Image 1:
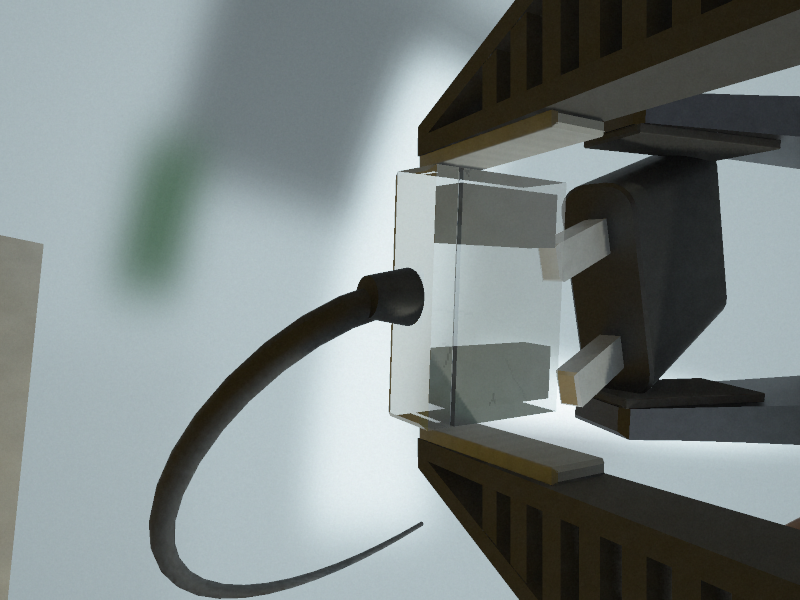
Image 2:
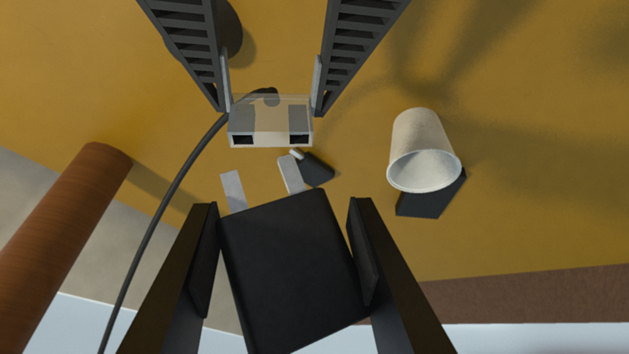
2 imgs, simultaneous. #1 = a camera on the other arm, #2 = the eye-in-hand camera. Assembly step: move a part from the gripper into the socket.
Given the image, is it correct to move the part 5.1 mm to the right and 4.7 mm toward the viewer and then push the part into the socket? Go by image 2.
No. Tilt the part's back end 18.4 degrees to the left and 11.5 degrees toward the viewer, pivoting on its tip. Then make that move, and guide it straight in.
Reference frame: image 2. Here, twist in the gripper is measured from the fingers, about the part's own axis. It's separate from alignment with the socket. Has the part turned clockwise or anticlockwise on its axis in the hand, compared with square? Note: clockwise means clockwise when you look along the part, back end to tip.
Clockwise
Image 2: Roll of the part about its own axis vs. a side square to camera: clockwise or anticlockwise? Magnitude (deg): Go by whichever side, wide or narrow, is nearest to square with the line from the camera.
4.6 degrees clockwise
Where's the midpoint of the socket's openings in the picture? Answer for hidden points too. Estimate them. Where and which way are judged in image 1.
[539, 296]
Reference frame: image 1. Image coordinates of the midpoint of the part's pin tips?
[558, 328]
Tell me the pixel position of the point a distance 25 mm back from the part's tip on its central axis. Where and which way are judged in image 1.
[622, 282]
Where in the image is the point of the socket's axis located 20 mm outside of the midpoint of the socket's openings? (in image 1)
[623, 296]
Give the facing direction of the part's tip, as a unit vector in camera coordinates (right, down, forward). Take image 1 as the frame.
[-0.66, 0.31, -0.68]
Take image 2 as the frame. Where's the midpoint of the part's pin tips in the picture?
[257, 165]
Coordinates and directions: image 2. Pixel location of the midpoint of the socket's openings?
[271, 139]
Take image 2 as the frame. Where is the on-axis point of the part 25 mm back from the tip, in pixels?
[277, 225]
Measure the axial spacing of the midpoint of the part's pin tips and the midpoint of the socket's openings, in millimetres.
9.4
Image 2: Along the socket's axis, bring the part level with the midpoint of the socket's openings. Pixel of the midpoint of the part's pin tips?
[258, 147]
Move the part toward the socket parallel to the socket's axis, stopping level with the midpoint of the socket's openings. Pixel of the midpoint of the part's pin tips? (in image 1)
[517, 330]
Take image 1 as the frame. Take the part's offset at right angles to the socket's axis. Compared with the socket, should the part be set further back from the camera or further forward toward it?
Further forward
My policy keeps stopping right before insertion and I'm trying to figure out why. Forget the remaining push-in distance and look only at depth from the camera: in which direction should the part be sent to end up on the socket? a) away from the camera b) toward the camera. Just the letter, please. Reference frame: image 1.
b
